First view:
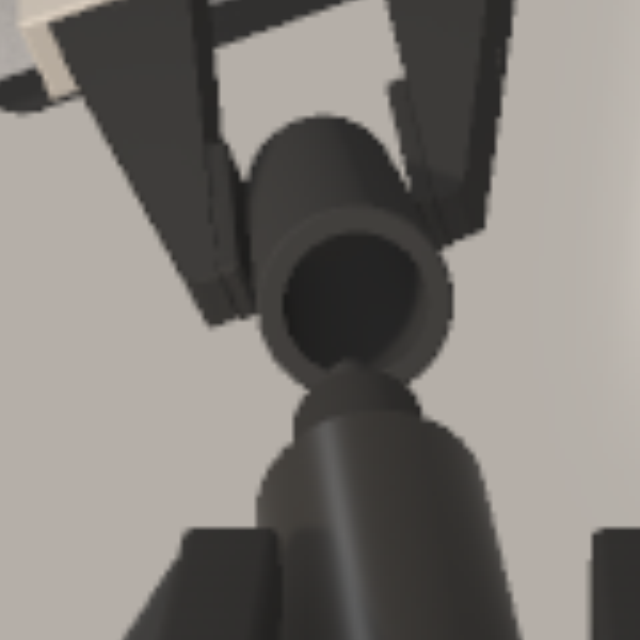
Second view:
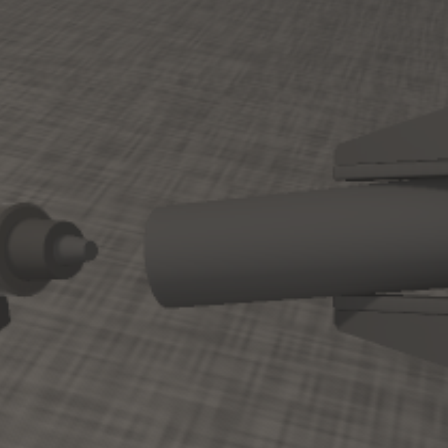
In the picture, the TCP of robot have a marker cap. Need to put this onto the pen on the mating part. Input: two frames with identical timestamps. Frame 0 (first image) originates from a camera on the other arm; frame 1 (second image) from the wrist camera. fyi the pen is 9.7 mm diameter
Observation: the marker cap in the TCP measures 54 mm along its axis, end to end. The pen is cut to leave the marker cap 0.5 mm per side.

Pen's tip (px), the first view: (349, 377)
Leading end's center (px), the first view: (355, 304)
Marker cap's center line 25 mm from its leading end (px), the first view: (338, 244)
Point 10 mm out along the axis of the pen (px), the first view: (336, 297)
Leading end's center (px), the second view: (162, 257)
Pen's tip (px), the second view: (90, 250)
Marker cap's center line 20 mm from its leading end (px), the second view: (300, 244)
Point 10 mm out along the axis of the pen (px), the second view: (141, 251)
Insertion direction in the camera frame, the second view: [-0.77, 0.00, 0.64]
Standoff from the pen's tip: 12 mm
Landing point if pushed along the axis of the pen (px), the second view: (101, 256)
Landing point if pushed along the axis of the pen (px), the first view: (372, 398)
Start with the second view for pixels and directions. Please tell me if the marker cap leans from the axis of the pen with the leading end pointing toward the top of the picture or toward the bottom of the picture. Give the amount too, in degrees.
Down, 6°
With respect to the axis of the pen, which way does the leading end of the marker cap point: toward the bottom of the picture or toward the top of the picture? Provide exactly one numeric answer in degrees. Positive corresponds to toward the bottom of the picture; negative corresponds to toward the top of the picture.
6
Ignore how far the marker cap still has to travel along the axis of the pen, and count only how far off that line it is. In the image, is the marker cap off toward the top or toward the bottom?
Bottom
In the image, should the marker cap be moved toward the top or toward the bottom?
Top
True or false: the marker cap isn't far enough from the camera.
False
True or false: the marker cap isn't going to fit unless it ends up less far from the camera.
True
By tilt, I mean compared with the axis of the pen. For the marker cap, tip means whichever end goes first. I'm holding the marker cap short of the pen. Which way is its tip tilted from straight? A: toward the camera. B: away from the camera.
A
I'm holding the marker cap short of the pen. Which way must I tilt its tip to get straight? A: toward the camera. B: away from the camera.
B
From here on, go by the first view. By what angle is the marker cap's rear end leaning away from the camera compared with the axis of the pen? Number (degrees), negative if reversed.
22
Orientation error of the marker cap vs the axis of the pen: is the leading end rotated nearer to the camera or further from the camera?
Nearer
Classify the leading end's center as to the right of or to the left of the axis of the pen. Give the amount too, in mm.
Right, 1 mm
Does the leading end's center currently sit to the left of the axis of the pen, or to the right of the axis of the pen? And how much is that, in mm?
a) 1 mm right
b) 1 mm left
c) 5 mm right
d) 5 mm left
a
